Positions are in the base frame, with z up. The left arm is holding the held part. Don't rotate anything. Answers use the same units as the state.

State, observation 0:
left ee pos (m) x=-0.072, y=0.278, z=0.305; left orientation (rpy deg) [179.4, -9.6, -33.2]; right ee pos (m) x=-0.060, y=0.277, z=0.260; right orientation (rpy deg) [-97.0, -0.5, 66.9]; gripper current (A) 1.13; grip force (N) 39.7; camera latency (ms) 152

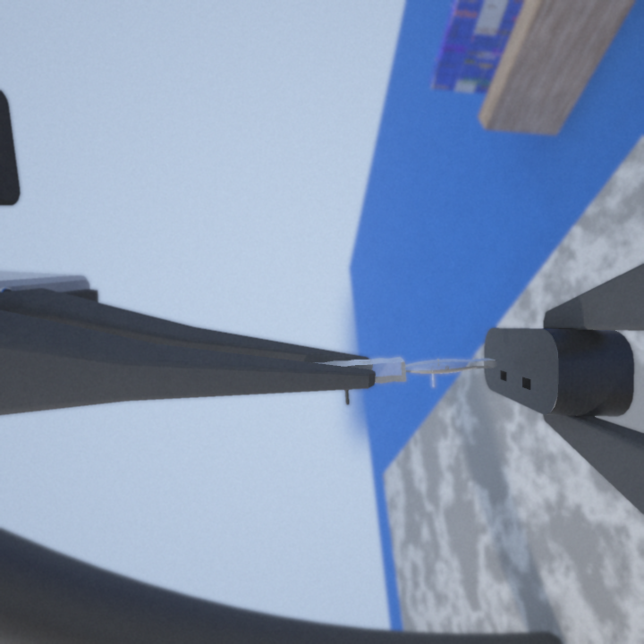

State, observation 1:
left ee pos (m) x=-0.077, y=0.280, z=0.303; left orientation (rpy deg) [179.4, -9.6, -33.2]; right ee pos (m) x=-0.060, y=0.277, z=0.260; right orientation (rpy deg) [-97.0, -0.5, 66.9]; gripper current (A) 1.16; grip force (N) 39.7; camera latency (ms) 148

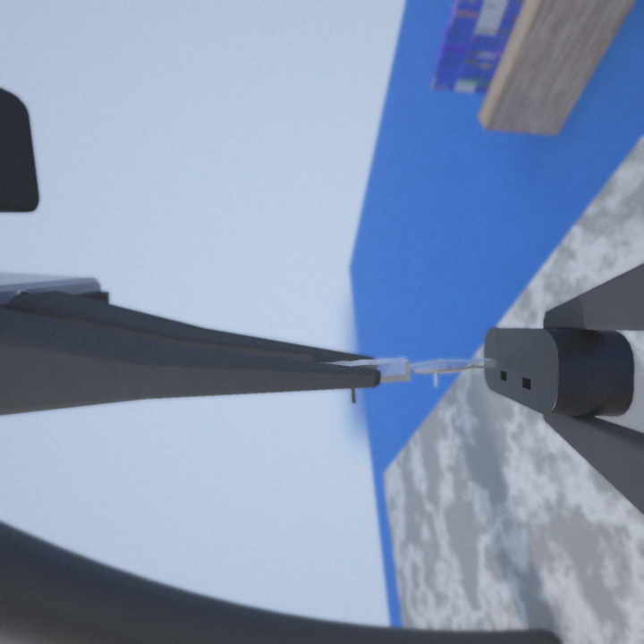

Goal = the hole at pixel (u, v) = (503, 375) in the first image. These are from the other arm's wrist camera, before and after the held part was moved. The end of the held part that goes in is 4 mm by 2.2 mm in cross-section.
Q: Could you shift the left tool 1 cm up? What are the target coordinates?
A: x=-0.077, y=0.280, z=0.313

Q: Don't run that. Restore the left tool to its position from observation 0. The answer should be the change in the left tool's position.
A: x=0.005, y=-0.002, z=0.002
